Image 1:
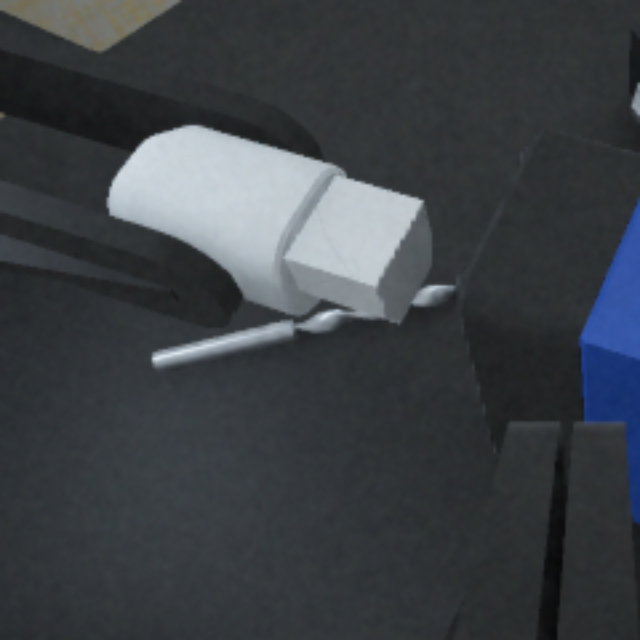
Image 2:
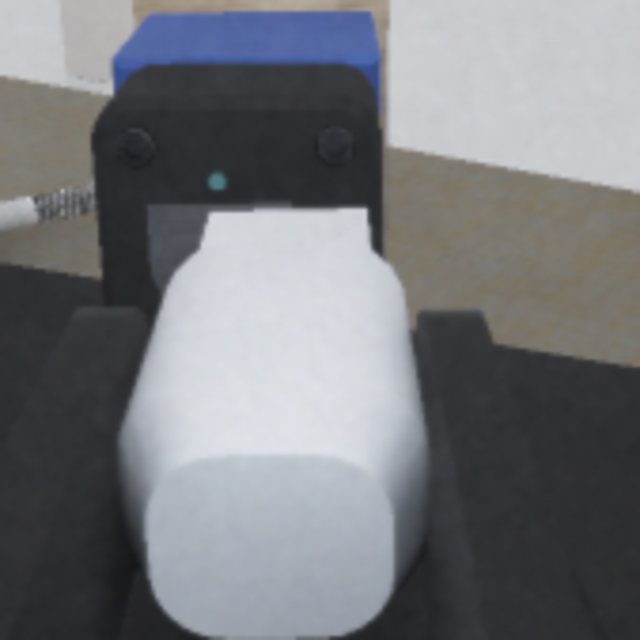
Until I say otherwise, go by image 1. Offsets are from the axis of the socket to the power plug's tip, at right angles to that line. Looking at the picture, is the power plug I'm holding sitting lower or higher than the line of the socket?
lower

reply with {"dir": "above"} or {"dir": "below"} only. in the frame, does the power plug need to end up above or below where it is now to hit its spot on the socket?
{"dir": "above"}

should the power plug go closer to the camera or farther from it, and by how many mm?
farther from the camera, 8.2 mm
